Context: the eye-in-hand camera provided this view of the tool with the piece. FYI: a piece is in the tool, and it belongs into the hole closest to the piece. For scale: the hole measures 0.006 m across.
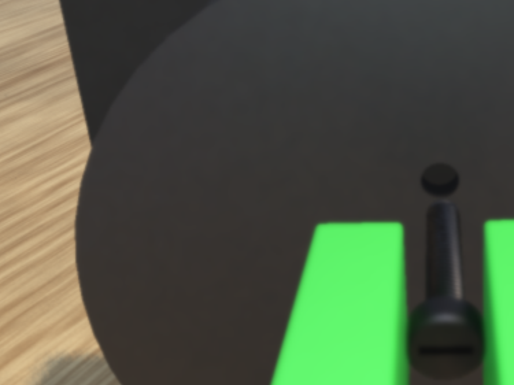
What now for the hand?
It's lined up and straight, so slide it straight in.

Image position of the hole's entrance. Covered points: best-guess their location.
(440, 180)

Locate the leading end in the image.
(443, 214)

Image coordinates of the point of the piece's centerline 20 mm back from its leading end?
(444, 287)

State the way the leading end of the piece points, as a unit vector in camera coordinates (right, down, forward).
[-0.01, -0.54, 0.84]

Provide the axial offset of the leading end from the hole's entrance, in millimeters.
11.3

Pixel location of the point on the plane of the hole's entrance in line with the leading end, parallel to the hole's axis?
(441, 181)

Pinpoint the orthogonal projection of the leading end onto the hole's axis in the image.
(441, 213)
